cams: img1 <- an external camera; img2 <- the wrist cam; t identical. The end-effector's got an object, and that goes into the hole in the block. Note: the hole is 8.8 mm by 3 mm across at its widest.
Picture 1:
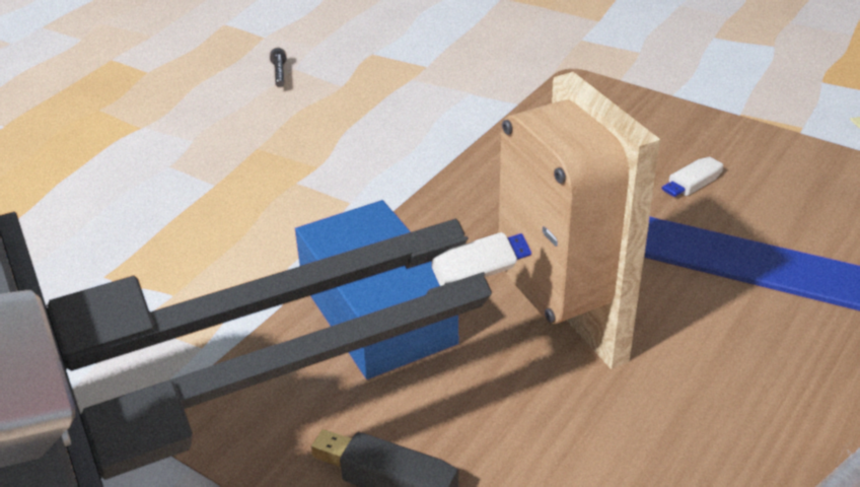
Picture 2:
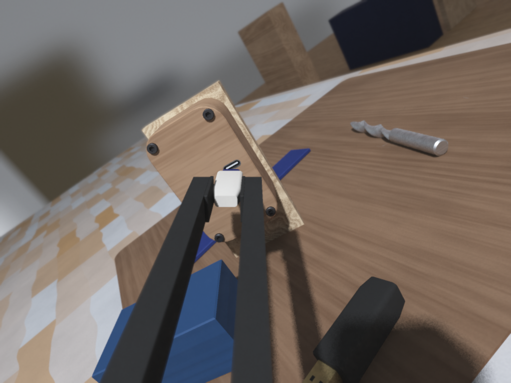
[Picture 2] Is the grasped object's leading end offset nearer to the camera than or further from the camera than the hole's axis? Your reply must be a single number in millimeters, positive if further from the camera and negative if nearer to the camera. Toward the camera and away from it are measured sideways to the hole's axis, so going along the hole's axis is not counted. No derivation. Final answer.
-1
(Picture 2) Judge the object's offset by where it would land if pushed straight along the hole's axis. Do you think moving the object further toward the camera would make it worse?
Yes
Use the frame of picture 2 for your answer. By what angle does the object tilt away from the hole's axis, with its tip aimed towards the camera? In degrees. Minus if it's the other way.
-1
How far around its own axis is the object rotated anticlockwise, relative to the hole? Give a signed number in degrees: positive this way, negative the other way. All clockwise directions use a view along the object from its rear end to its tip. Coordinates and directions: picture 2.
-30
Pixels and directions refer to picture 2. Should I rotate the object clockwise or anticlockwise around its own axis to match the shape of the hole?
Anticlockwise
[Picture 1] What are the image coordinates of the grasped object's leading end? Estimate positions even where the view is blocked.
(526, 244)
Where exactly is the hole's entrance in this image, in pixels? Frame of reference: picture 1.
(549, 236)
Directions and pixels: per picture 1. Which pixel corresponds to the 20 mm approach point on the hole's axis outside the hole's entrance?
(496, 254)
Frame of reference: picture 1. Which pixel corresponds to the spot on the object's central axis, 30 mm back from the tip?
(444, 270)
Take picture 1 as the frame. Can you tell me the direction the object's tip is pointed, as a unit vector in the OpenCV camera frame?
[0.89, -0.28, 0.36]
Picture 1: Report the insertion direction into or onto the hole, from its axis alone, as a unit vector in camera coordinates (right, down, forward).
[0.89, -0.30, 0.35]
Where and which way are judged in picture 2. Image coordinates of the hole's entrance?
(231, 166)
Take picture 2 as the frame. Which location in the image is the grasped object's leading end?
(231, 171)
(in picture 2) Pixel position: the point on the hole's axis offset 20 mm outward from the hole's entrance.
(229, 182)
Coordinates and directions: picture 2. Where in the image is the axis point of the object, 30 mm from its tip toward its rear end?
(226, 198)
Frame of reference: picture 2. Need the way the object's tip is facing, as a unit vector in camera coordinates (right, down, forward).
[0.00, -0.40, 0.92]
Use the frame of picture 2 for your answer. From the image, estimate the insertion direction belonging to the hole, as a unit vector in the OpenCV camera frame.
[-0.01, -0.43, 0.90]
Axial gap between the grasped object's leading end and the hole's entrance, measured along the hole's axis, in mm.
9 mm
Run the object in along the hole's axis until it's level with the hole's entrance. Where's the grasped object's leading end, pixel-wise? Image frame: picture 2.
(232, 164)
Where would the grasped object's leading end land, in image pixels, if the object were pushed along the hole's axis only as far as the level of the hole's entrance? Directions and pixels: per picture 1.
(551, 235)
